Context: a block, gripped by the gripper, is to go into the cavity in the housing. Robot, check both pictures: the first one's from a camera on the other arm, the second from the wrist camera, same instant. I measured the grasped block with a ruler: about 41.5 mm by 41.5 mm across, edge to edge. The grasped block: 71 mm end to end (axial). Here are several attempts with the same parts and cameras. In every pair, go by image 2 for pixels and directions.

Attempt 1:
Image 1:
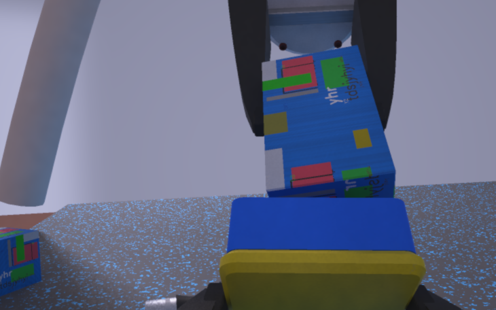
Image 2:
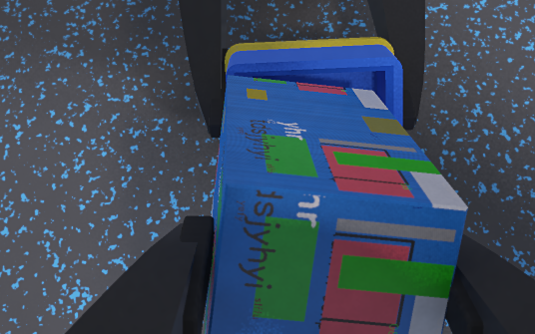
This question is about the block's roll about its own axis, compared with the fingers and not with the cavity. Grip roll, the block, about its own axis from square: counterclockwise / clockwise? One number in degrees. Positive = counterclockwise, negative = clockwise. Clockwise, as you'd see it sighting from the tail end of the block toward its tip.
-7
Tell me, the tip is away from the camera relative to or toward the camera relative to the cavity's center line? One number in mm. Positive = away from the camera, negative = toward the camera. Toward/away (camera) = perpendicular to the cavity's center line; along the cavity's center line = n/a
-2.8
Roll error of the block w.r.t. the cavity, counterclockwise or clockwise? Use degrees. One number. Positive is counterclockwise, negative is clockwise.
-10
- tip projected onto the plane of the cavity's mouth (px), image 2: (289, 139)
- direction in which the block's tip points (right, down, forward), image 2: [-0.02, -0.20, 0.98]
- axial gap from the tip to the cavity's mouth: 9.4 mm

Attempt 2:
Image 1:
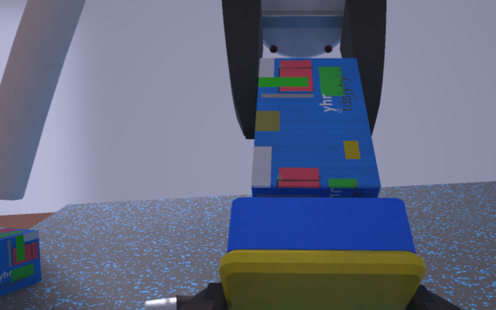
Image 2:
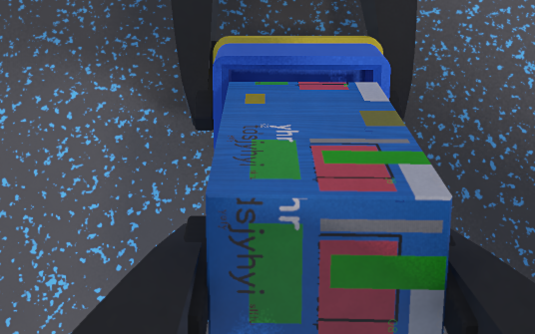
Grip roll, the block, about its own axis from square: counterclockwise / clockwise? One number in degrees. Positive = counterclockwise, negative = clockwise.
0
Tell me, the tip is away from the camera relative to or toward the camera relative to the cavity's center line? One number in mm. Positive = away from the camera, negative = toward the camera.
0.0
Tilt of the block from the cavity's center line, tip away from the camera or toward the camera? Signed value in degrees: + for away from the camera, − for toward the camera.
0
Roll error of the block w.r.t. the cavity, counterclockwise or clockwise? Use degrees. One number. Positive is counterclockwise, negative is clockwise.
0
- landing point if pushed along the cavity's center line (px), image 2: (300, 140)
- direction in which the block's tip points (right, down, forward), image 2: [0.04, -0.20, 0.98]
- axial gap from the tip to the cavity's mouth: 8.2 mm

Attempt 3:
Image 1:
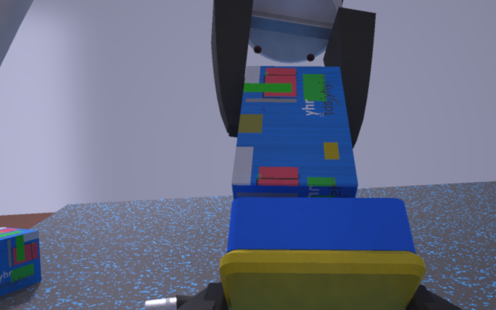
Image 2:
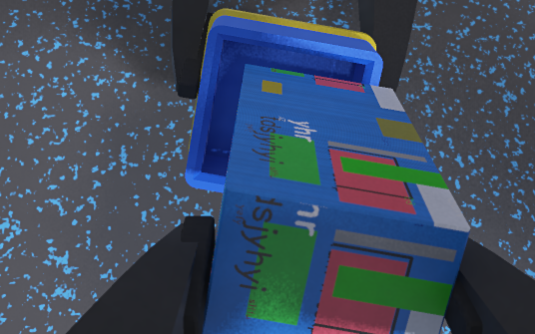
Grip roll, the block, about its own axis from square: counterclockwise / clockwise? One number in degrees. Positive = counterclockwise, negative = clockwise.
-10
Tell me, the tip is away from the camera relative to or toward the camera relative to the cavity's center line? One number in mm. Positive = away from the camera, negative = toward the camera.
3.8
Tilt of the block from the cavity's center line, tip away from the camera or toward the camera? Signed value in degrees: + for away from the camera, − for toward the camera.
-3
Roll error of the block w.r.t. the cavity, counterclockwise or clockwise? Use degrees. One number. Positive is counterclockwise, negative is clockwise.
0
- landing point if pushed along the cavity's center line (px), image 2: (302, 131)
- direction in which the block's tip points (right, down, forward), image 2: [0.06, -0.25, 0.97]
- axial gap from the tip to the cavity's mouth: 9.4 mm

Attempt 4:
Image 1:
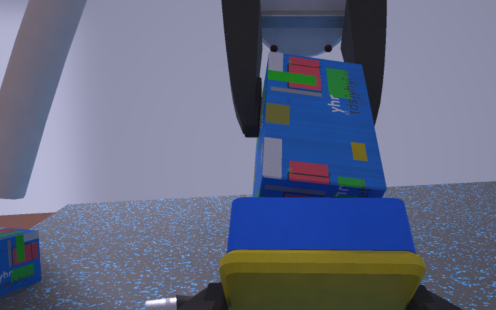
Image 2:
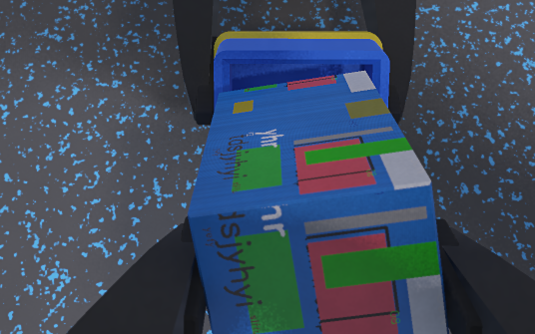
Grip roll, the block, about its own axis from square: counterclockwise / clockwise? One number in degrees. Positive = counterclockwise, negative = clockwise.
9
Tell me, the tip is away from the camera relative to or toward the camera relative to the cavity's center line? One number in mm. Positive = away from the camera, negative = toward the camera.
0.8
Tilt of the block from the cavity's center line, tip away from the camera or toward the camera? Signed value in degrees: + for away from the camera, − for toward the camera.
0
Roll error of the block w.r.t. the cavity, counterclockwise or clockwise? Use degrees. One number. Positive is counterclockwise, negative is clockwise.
9
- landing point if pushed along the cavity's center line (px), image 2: (300, 136)
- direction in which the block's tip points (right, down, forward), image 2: [0.04, -0.21, 0.98]
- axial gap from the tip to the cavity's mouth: 10.4 mm
